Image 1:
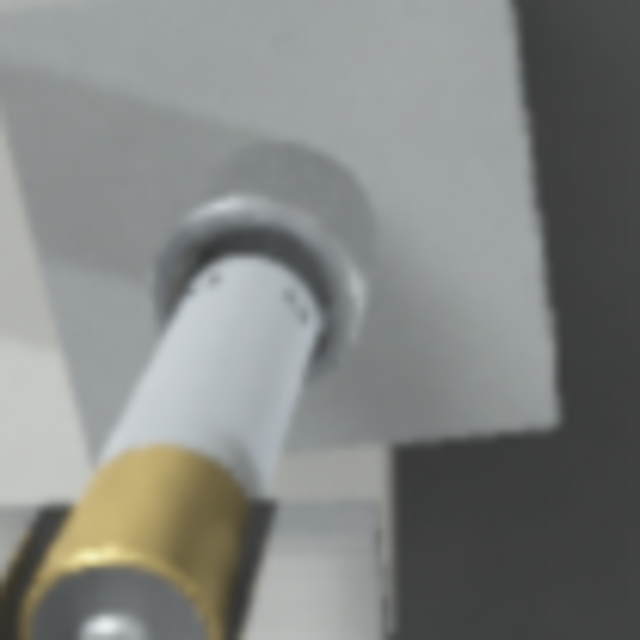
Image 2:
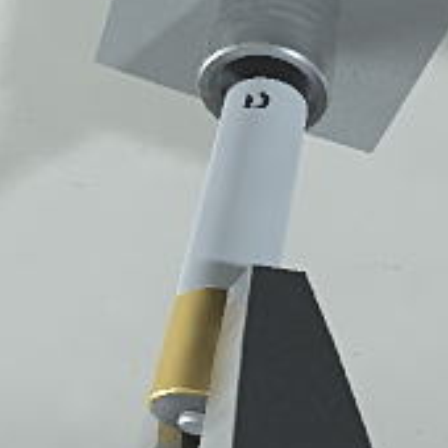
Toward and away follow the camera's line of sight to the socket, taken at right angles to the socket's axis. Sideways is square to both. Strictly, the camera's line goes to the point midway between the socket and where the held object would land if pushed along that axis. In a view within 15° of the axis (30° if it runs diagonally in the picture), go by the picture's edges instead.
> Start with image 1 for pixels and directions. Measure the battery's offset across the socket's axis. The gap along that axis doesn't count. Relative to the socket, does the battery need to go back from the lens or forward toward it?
Forward toward the lens, 0.7 mm.
